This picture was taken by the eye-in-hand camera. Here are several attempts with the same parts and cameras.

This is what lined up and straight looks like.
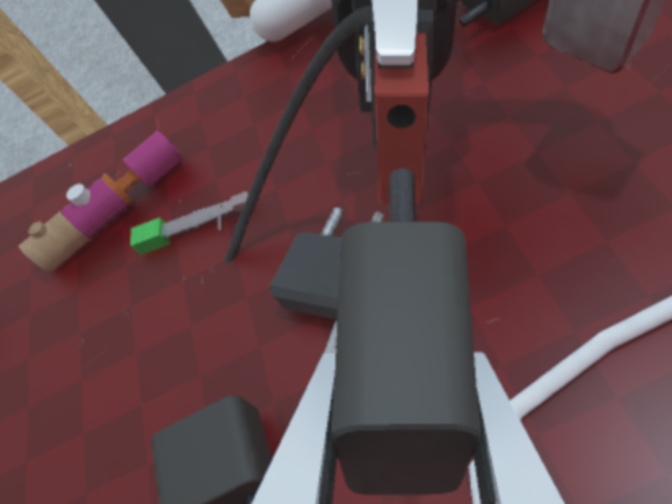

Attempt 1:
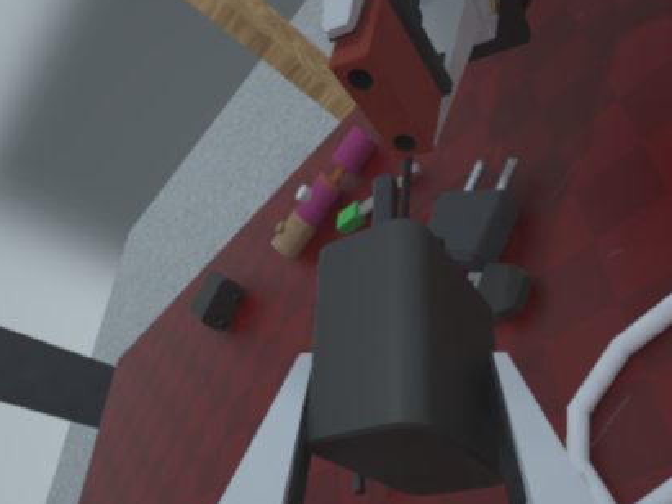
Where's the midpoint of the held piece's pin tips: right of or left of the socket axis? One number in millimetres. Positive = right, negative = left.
+9.2

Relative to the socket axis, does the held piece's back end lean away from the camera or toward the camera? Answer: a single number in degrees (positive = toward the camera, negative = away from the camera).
+8

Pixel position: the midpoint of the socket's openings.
(383, 113)

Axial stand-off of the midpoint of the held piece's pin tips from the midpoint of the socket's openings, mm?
28.0 mm

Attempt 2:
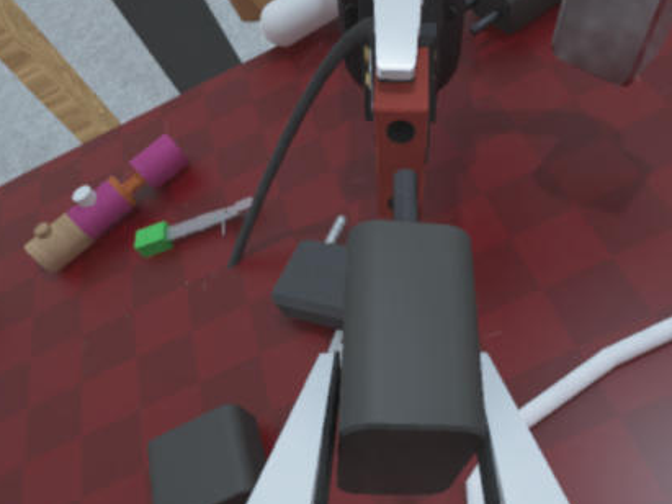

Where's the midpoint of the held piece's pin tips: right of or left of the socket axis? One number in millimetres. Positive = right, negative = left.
+0.1

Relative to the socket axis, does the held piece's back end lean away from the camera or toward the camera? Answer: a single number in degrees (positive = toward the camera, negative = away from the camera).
0

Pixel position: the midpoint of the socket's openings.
(400, 170)

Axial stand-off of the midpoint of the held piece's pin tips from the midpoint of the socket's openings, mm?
10.7 mm

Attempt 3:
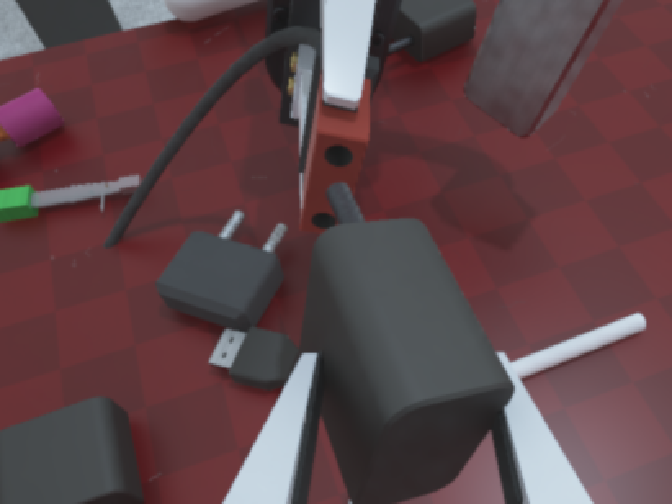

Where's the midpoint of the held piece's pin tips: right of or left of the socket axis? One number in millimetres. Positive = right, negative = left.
+0.4

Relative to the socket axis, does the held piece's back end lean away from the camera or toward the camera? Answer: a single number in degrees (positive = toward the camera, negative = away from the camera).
+8

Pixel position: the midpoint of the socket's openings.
(330, 190)

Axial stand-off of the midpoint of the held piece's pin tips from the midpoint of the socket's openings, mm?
12.2 mm

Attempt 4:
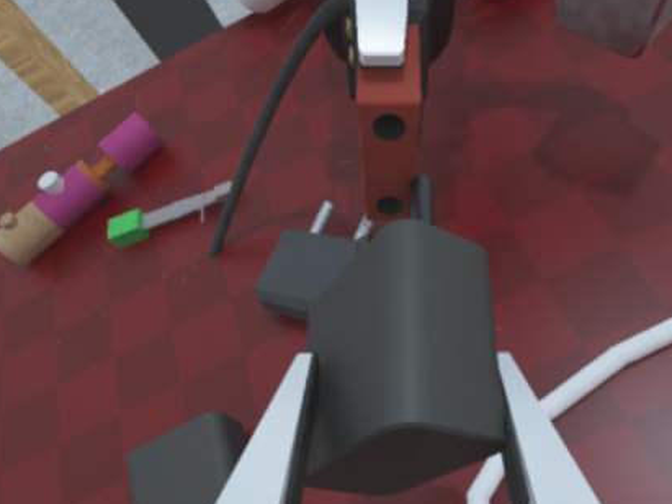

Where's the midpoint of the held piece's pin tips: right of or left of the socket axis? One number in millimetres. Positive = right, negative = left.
+0.5

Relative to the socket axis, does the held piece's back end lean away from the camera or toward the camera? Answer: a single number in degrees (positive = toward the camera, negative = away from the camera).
+3

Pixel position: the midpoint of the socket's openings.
(389, 170)

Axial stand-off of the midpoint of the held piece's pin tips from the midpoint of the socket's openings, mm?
0.7 mm

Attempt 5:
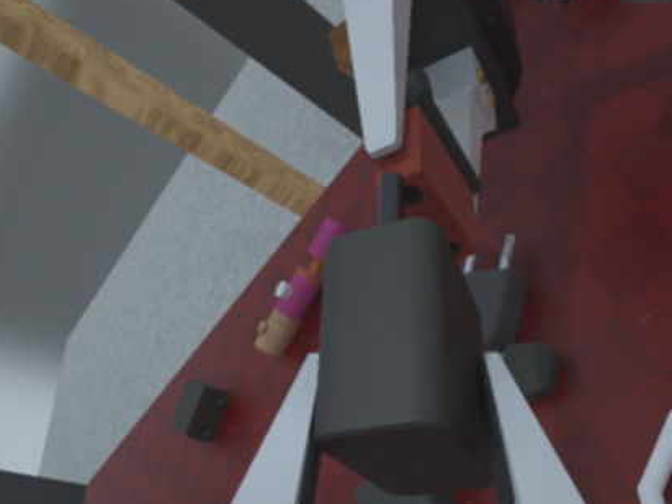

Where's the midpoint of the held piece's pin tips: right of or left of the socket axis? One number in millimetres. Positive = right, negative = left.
-4.3

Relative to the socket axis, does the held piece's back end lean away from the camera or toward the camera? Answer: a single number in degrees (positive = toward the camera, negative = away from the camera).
0

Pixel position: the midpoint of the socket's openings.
(431, 224)

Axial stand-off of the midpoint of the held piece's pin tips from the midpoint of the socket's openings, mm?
4.3 mm

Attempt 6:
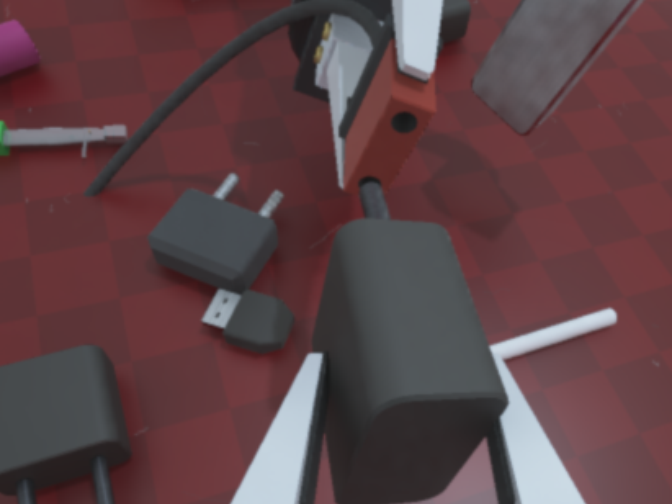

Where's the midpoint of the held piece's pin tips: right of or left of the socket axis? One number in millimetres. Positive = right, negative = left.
-5.1

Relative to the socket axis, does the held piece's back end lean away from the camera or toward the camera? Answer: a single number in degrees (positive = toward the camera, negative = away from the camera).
+8

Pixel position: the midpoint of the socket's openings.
(385, 155)

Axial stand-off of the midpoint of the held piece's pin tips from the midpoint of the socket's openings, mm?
22.0 mm

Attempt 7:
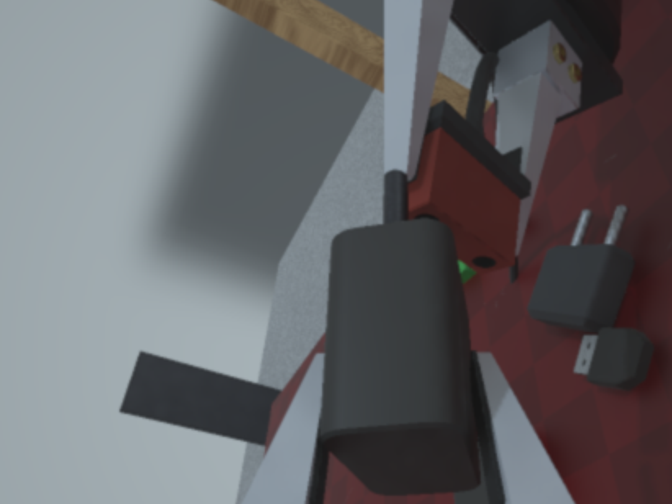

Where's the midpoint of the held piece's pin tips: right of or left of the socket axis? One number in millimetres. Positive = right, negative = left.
-11.0

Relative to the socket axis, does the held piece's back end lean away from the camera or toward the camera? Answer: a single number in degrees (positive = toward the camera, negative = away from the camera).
+9

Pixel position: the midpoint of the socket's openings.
(456, 242)

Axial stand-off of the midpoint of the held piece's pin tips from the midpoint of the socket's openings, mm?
2.6 mm
